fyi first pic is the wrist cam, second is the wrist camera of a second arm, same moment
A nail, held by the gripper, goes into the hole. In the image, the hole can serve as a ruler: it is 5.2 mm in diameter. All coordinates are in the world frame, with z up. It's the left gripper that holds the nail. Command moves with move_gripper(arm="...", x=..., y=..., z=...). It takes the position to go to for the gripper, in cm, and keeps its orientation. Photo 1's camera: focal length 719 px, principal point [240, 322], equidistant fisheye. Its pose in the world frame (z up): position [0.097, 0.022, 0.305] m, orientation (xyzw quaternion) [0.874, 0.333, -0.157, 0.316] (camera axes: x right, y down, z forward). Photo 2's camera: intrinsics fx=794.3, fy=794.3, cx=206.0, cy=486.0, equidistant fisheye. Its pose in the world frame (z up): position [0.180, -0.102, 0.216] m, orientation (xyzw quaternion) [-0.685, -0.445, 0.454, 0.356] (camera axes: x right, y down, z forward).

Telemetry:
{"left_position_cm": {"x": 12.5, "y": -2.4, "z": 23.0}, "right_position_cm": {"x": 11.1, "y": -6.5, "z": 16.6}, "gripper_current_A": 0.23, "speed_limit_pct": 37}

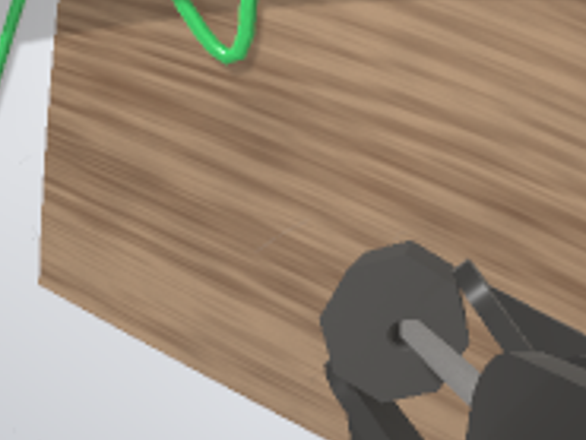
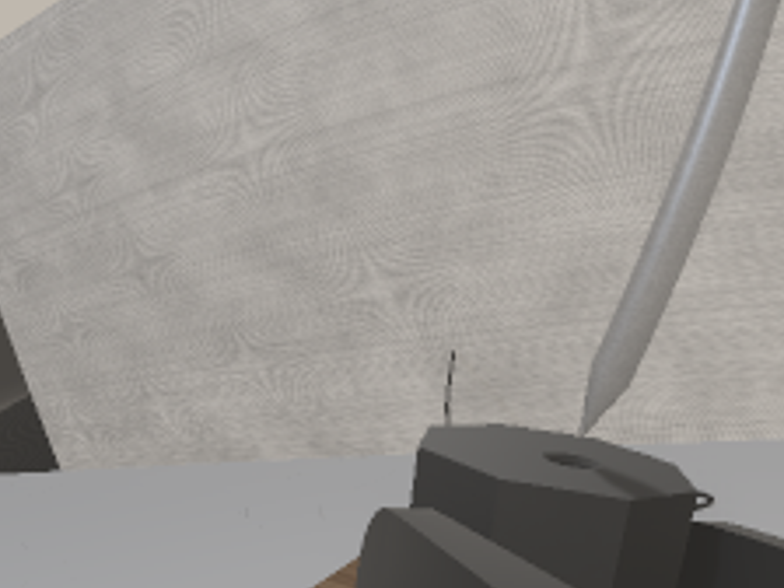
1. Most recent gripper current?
0.23 A
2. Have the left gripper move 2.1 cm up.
move_gripper(arm="left", x=12.5, y=-2.4, z=25.1)
